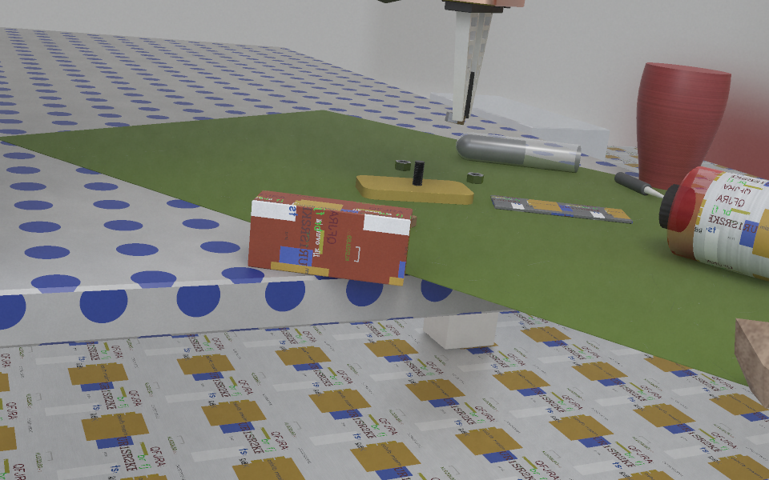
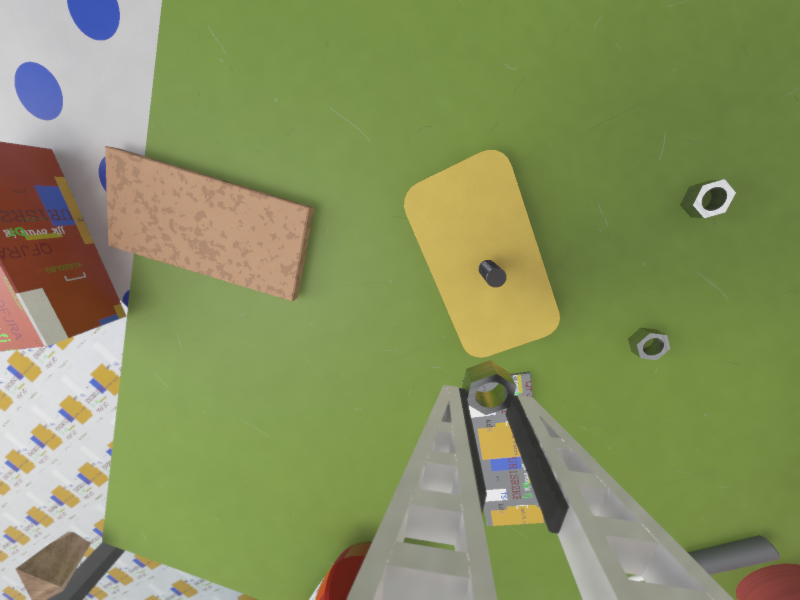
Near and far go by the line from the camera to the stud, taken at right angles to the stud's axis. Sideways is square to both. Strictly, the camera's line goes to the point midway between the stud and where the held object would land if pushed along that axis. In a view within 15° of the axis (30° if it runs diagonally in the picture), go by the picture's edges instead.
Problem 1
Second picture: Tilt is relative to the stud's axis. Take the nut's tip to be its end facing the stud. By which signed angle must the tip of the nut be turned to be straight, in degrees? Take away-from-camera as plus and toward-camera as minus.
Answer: +7°
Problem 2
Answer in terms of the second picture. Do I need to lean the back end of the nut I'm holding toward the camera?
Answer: Yes.
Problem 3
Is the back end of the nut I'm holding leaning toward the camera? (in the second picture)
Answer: No.
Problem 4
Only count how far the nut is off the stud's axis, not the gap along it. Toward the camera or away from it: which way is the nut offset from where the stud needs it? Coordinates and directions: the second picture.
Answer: Away
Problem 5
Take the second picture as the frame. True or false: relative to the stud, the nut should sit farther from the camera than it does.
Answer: False
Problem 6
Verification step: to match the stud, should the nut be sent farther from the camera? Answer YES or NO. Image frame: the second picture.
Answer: NO
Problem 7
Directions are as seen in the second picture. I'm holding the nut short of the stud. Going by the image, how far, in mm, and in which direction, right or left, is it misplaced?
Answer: 19.3 mm, left
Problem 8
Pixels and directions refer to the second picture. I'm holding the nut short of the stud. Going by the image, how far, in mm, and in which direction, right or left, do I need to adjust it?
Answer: 19.3 mm, right
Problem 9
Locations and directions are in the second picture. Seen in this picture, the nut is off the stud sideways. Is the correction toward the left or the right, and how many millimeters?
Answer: Toward the right, 19.3 mm
